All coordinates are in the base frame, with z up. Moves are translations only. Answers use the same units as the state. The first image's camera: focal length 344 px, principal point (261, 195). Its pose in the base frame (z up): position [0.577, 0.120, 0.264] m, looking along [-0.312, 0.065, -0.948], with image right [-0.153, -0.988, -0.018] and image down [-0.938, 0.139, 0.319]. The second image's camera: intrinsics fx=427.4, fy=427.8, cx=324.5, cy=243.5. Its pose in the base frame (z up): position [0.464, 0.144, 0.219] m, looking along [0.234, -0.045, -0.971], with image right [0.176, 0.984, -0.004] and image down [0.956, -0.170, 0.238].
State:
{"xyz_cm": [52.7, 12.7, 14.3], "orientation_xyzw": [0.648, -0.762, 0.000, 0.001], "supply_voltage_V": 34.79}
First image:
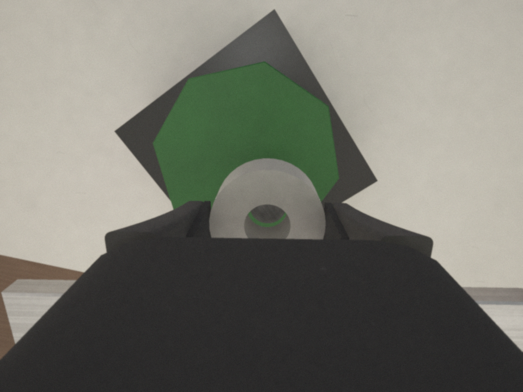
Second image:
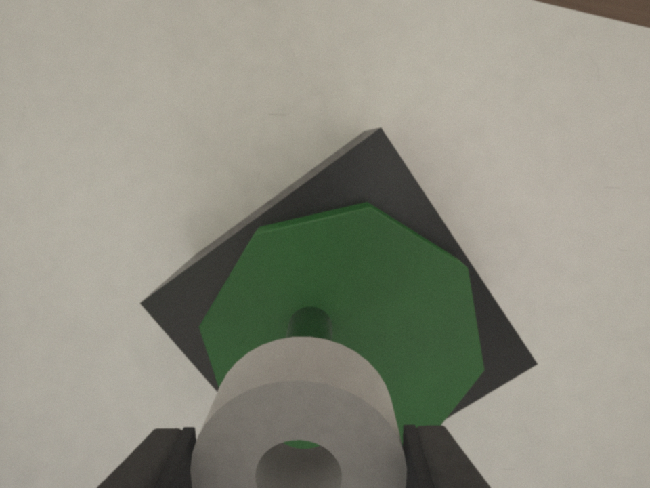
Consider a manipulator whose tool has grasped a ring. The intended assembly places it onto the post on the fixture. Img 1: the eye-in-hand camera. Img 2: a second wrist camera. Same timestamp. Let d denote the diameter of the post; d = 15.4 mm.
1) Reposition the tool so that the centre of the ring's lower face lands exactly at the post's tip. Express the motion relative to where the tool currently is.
[0.0, 0.0, -0.3]

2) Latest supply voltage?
34.79 V

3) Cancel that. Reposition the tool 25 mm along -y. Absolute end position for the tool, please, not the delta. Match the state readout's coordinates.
[52.7, 10.2, 14.3]
